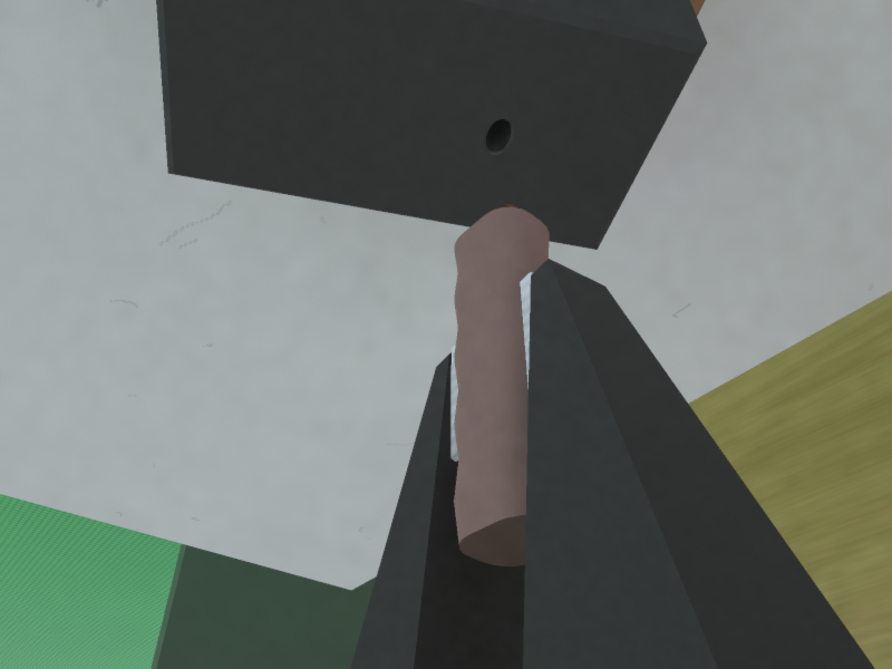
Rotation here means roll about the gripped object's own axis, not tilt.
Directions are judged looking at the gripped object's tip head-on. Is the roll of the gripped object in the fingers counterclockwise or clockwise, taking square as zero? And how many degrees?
8.9 degrees counterclockwise
